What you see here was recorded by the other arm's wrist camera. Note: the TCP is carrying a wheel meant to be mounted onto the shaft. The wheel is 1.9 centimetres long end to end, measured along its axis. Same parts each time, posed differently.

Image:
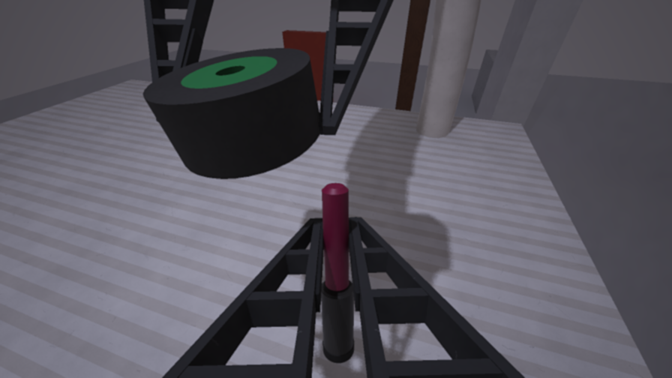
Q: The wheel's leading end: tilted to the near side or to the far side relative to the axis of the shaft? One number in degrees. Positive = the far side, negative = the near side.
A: 19.4
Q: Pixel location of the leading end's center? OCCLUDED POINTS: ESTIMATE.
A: (255, 138)
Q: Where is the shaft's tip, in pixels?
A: (335, 185)
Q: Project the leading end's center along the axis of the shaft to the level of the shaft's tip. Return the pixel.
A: (259, 172)

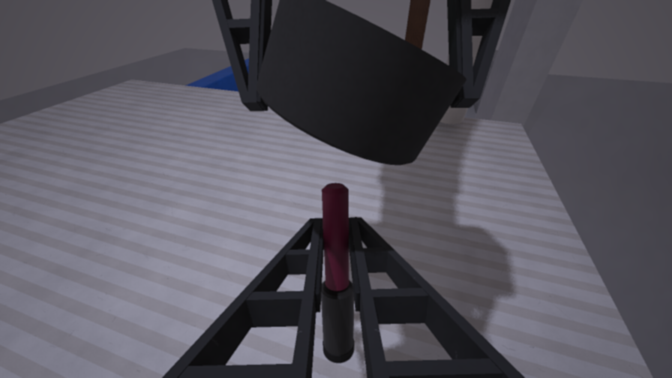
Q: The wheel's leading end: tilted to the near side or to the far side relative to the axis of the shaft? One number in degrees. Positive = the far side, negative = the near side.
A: 10.3
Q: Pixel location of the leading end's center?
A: (339, 120)
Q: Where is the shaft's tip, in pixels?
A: (335, 185)
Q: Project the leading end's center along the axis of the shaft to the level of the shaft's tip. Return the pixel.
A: (340, 185)

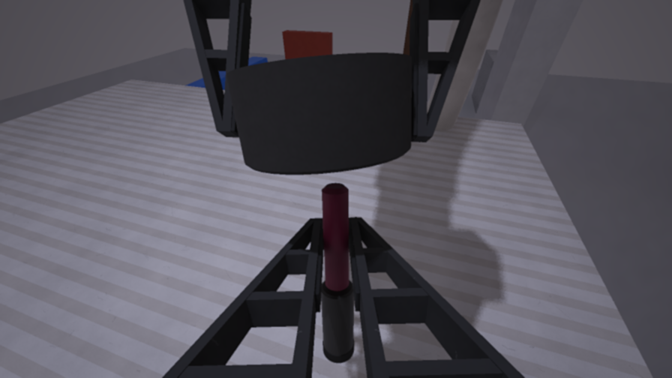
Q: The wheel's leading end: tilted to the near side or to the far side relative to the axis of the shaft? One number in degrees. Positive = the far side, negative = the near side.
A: -0.8
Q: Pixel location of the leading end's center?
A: (328, 152)
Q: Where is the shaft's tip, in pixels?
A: (335, 185)
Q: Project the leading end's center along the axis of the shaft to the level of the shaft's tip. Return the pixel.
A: (329, 185)

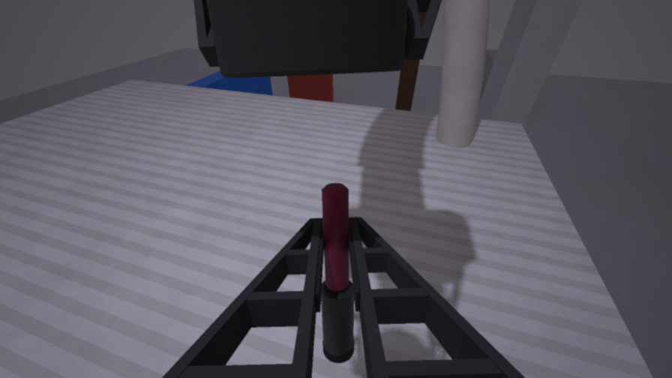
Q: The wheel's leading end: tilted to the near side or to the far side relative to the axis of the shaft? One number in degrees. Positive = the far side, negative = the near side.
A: 4.2
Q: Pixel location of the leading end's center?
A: (314, 74)
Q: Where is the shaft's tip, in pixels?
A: (335, 185)
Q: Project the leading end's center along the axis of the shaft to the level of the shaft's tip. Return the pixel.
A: (318, 184)

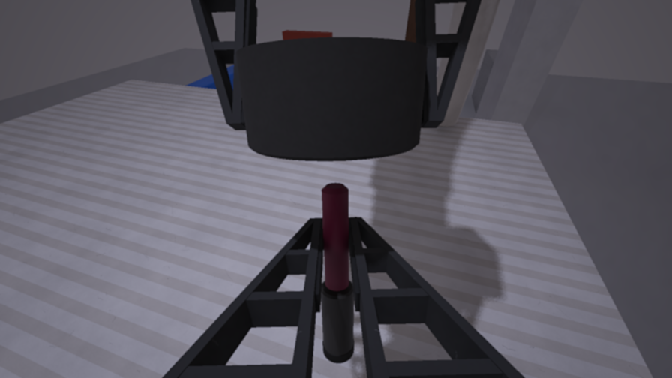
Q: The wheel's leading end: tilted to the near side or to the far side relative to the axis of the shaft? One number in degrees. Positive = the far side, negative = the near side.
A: 0.0
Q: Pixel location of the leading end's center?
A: (334, 142)
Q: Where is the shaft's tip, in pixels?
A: (335, 185)
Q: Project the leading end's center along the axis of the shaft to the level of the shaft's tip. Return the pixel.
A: (335, 185)

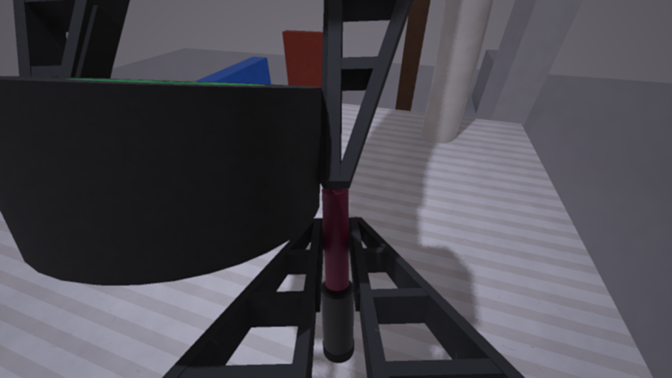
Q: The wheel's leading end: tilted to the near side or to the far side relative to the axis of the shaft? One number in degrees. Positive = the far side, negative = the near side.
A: 2.6
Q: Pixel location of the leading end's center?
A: (201, 204)
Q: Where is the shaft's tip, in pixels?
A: (335, 185)
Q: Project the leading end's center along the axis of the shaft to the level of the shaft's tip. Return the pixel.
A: (206, 232)

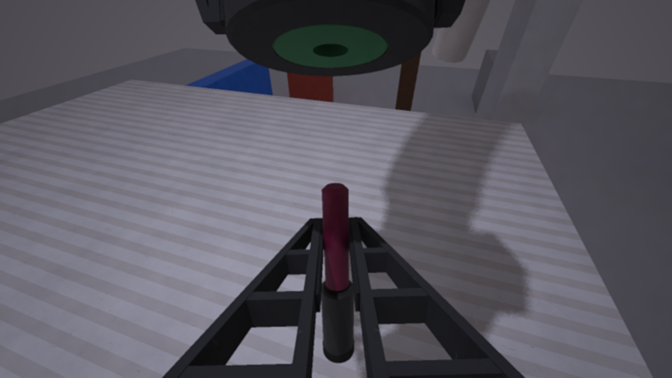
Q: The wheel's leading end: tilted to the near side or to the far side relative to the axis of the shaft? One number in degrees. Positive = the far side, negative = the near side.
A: -11.3
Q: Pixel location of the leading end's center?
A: (330, 50)
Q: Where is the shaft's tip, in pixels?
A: (335, 185)
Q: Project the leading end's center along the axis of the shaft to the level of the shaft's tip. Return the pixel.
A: (333, 190)

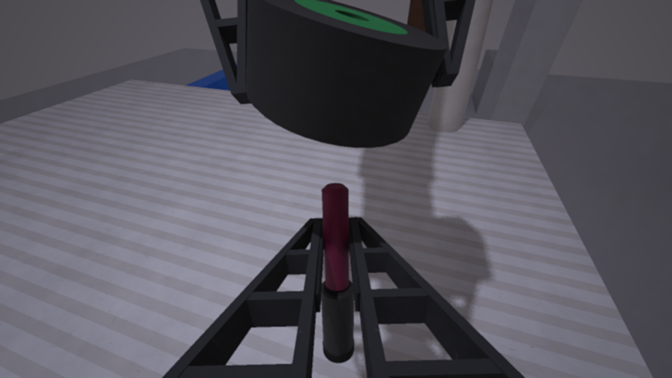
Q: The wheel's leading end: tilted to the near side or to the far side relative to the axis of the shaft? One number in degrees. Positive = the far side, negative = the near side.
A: 20.2
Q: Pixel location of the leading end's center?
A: (331, 105)
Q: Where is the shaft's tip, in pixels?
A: (335, 185)
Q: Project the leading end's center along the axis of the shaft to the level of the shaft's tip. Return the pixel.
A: (333, 181)
